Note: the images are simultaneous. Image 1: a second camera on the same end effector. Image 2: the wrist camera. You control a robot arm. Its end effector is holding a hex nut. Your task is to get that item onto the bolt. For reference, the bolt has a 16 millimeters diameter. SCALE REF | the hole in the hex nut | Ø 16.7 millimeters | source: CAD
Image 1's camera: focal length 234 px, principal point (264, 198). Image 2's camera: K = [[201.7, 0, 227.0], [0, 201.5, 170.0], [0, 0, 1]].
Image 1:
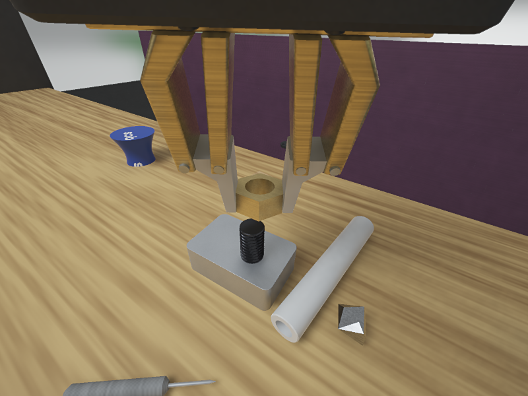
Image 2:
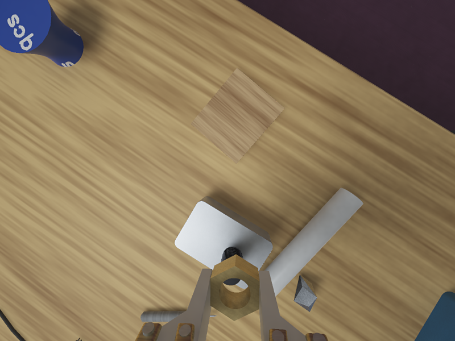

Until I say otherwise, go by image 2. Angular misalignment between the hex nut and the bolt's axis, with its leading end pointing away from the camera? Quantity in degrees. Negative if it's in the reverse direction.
0.0
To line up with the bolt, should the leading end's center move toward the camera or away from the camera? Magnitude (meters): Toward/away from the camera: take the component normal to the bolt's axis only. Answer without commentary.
Away, 0.0052 m
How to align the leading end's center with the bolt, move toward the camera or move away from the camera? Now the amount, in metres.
Away, 0.0052 m
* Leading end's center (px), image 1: (259, 205)
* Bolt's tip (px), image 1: (251, 226)
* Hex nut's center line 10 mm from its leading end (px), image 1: (259, 191)
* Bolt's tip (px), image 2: (230, 274)
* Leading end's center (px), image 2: (235, 278)
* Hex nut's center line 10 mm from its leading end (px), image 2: (234, 289)
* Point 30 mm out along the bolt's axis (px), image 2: (225, 307)
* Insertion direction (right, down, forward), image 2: [0.09, -0.04, 1.00]
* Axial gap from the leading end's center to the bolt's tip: 0.0125 m
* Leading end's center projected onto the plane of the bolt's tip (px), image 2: (236, 267)
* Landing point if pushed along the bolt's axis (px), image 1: (259, 221)
